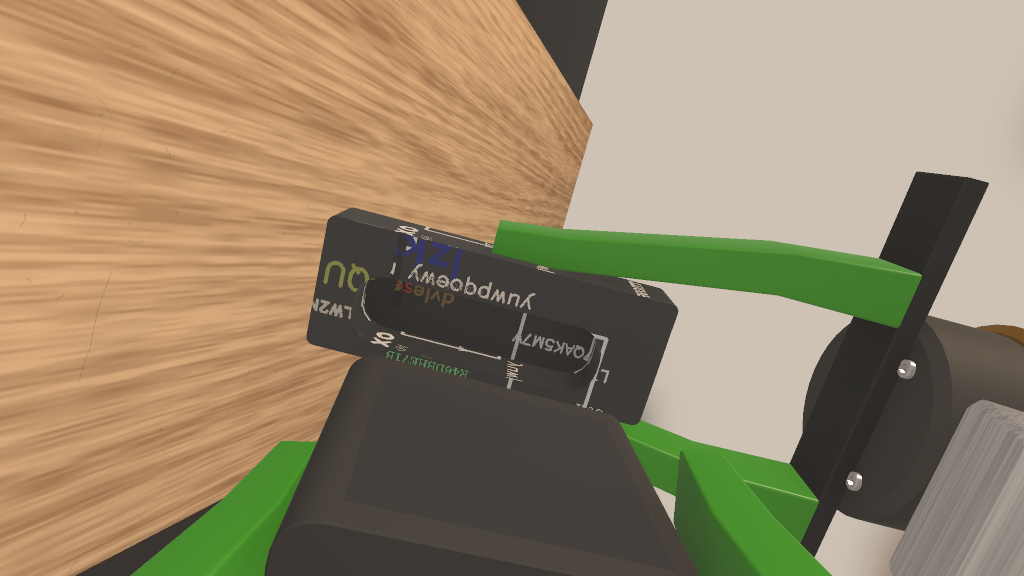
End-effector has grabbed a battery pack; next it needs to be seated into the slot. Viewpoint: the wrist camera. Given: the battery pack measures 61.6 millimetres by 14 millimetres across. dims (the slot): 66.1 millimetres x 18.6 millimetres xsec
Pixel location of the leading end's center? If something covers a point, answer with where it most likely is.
(487, 413)
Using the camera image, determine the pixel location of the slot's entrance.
(476, 335)
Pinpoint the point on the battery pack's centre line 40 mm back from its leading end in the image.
(498, 536)
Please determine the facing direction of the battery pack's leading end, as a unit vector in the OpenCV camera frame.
[-0.08, -0.27, 0.96]
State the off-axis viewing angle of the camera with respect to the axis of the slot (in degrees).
20 deg
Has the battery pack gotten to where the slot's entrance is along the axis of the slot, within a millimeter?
no
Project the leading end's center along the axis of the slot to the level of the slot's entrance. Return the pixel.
(494, 361)
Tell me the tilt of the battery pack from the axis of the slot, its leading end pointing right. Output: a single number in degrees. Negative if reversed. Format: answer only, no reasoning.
-6
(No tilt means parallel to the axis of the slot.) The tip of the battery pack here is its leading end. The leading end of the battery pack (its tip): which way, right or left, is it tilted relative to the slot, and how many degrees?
Left, 6°
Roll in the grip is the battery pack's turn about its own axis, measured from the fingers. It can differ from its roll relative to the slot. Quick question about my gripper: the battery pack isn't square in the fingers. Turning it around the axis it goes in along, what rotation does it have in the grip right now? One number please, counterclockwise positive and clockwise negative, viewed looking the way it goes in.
-17°
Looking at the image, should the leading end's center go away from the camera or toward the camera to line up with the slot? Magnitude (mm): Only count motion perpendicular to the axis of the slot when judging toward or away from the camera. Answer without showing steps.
toward, 6.2 mm
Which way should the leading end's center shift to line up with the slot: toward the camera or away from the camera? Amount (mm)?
toward, 6.2 mm
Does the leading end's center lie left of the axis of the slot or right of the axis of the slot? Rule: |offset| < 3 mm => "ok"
right
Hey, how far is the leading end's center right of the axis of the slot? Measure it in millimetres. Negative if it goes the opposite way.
5.8
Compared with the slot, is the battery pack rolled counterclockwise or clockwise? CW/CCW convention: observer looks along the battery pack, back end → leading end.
clockwise
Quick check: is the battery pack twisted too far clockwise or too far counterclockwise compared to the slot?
clockwise
